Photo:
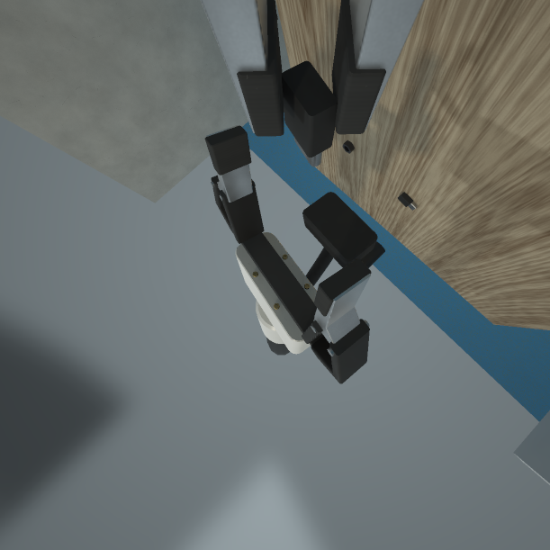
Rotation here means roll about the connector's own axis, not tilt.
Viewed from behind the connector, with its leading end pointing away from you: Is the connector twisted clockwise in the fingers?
no

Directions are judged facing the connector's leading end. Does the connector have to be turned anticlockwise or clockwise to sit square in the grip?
anticlockwise

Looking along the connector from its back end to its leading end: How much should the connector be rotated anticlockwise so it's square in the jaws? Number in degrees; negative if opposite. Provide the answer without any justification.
-29

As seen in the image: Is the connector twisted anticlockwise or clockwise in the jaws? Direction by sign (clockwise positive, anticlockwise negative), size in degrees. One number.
-29
